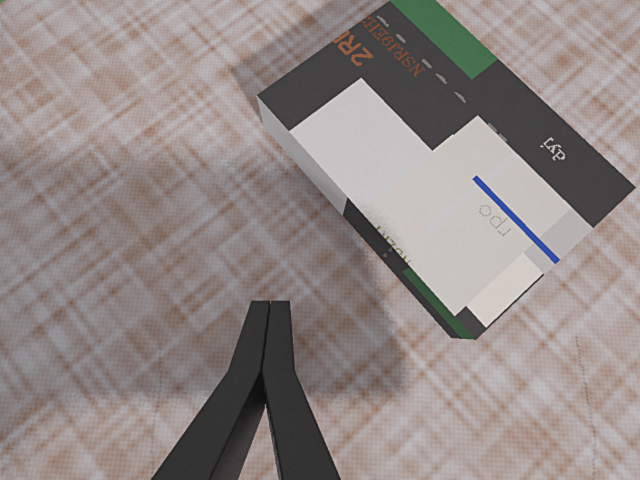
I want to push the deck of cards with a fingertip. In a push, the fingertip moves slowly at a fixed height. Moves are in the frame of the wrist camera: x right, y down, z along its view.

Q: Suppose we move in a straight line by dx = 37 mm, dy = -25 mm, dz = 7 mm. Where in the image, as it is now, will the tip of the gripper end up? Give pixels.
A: [413, 220]

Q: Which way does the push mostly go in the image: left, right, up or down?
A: right

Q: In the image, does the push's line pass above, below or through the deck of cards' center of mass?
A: Below it

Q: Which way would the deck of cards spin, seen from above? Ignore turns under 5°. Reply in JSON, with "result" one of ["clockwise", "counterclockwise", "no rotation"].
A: {"result": "counterclockwise"}
